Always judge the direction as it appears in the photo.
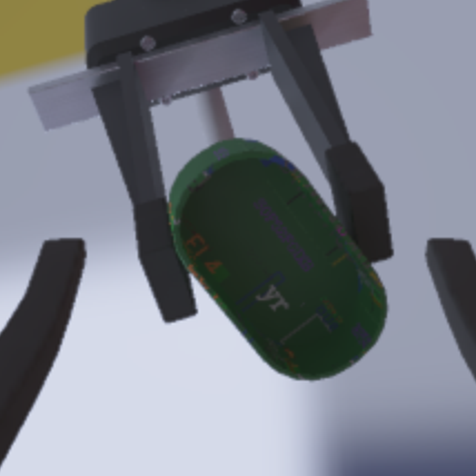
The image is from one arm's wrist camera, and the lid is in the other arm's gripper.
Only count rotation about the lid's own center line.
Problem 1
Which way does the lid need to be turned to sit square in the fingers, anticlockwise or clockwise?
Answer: Clockwise
